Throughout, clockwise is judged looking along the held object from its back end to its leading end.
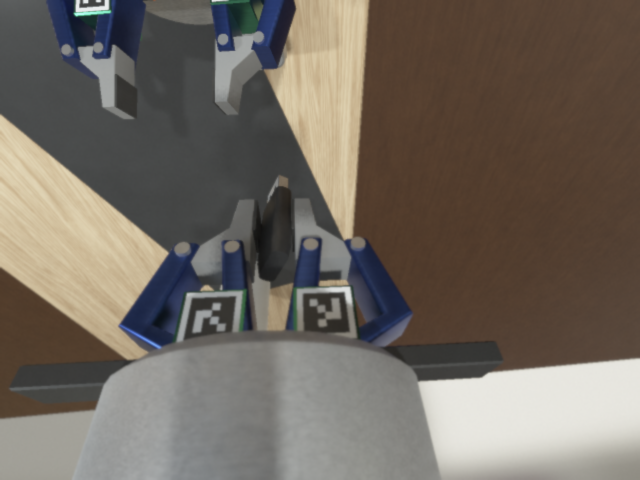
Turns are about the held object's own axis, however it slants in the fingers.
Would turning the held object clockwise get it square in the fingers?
No
